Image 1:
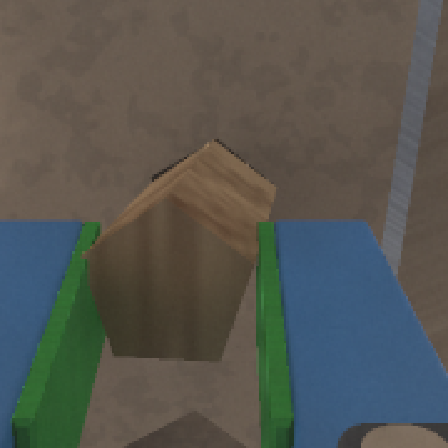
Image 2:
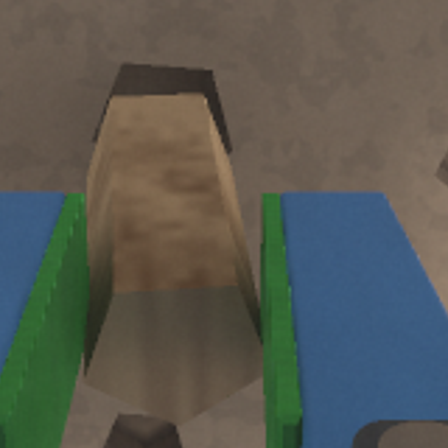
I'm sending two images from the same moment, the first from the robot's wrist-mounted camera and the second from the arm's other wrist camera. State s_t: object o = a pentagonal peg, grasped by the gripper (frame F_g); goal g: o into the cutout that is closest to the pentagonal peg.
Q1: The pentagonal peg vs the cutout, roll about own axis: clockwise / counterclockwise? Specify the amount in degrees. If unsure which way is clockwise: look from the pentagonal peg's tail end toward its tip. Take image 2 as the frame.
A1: Counterclockwise, 5°
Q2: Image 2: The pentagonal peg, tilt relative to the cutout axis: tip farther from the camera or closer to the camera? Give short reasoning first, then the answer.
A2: Tip at [159, 149]
20 mm back along its center line: [170, 276]
If it were straight, that would be at [142, 241]
The difference has a component of 31.6 px farther from the camera
At about 11.14 px/mm, that's 31.6 / 11.14 = 2.8 mm
Its tail end leans asin(2.8 / 20) = 8° that way, so its tip points closer to the camera
Final answer: Closer
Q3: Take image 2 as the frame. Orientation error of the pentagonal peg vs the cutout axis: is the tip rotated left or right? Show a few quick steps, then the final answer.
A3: Tip at [159, 149]
20 mm back along its center line: [170, 276]
If it were straight, that would be at [142, 241]
The difference has a component of 34.4 px right
At about 12.5 px/mm, that's 34.4 / 12.5 = 2.8 mm
Its tail end leans asin(2.8 / 20) = 8° that way, so its tip points left
Final answer: Left
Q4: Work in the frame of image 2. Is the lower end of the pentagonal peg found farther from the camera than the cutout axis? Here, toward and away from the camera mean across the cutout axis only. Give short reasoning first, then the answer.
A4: Image 2: tip at [159, 149], cutout at [163, 124]
Image 1: tip at [213, 206], cutout at [212, 200]
Let g be the gap along the axis, d the offset away from image 2's camera, and s the offset to the right in image 2
s ≈ 0.0 mm
In image 2 it looks 2.5 mm out along the axis: 0.35 g + 0.94 d = 2.5
In image 1 it looks 0.6 mm out along the axis: 0.38 g - 0.92 d - 0.13 s = 0.6
Solving: g = 4.2 mm, d = 1.1 mm
Final answer: Yes
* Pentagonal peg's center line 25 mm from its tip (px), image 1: [175, 272]
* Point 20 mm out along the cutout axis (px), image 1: [207, 280]
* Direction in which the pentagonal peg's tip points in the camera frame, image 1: [0.11, -0.21, 0.97]
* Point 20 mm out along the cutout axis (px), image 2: [148, 206]
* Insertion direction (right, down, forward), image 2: [0.00, -0.37, 0.93]
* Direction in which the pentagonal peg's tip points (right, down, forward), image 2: [-0.11, -0.51, 0.85]
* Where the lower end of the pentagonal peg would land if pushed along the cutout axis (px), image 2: [161, 134]
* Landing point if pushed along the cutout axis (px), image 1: [213, 191]
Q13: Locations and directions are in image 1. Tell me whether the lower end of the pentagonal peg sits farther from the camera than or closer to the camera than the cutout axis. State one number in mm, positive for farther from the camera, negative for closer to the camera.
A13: -1.1
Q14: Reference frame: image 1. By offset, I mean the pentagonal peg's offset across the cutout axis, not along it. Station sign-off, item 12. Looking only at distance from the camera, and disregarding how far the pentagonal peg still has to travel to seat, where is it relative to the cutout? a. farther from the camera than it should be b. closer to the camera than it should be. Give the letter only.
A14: b
